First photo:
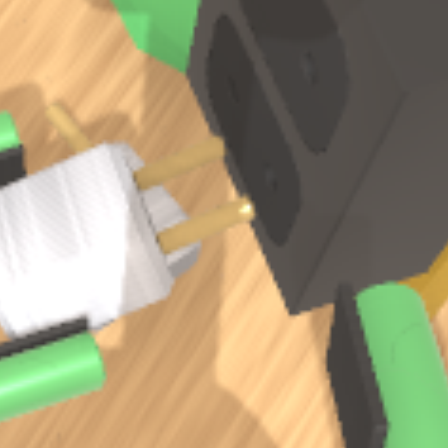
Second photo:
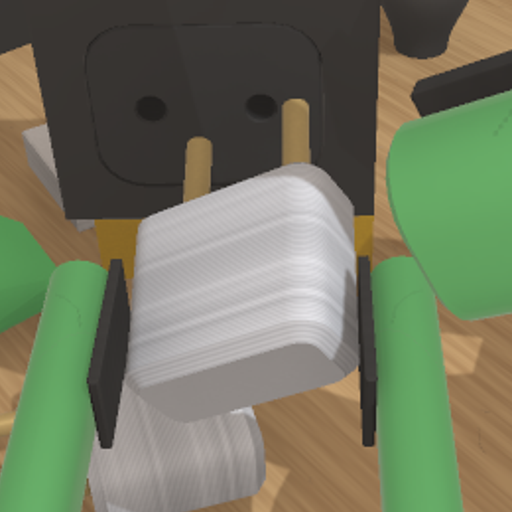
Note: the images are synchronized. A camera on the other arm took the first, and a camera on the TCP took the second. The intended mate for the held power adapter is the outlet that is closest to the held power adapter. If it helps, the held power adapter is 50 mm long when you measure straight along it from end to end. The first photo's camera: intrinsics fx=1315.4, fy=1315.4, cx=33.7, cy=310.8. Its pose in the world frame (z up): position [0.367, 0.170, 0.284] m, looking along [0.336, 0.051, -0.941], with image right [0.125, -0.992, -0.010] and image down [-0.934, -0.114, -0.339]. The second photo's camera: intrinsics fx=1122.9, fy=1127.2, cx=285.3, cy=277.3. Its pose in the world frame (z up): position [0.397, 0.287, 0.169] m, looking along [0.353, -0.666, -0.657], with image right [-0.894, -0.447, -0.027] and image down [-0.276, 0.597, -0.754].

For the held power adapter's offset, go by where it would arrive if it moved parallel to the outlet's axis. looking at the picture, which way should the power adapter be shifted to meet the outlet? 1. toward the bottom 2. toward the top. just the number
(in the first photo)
2
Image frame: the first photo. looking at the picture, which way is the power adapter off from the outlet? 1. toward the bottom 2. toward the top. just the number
1
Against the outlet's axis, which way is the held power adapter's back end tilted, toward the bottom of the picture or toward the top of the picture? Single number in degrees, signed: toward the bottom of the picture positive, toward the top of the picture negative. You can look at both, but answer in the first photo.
6.0
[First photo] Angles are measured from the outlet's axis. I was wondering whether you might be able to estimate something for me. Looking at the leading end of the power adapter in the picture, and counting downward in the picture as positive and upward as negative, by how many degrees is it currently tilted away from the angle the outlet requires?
-6.0°
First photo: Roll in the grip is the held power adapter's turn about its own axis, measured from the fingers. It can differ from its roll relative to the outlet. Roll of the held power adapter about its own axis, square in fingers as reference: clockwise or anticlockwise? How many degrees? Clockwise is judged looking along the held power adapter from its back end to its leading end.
Anticlockwise, 28.2 degrees
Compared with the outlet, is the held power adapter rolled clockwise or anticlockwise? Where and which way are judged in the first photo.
Anticlockwise
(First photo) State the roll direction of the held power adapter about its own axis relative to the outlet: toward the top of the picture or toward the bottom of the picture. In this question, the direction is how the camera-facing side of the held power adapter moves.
Up
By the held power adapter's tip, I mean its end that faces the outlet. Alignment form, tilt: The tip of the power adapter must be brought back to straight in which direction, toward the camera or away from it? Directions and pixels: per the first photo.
The tip must be brought back 13.5° away from the camera.
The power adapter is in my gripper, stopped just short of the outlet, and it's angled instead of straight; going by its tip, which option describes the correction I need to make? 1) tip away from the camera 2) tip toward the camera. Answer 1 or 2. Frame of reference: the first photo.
1
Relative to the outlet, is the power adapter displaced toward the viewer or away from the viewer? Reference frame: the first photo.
Toward the viewer
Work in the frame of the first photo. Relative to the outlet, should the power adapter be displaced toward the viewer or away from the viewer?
Away from the viewer
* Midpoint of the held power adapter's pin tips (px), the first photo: (237, 174)
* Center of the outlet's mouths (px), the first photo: (250, 132)
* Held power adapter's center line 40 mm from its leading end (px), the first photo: (39, 259)
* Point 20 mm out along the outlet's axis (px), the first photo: (150, 164)
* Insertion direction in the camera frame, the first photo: [0.95, -0.30, 0.10]
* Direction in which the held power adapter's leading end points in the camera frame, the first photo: [0.91, -0.39, -0.14]
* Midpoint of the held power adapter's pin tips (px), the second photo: (246, 124)
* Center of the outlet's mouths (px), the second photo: (205, 109)
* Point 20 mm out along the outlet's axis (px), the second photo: (197, 177)
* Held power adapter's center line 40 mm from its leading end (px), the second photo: (241, 327)
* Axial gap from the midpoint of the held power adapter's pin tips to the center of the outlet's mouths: 5.7 mm
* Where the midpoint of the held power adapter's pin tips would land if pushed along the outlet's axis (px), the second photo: (247, 106)
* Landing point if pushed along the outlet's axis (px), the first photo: (265, 164)
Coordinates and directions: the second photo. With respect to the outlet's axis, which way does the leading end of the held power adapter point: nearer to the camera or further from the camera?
Nearer
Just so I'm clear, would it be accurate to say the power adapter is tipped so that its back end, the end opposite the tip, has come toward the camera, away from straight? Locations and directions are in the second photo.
No
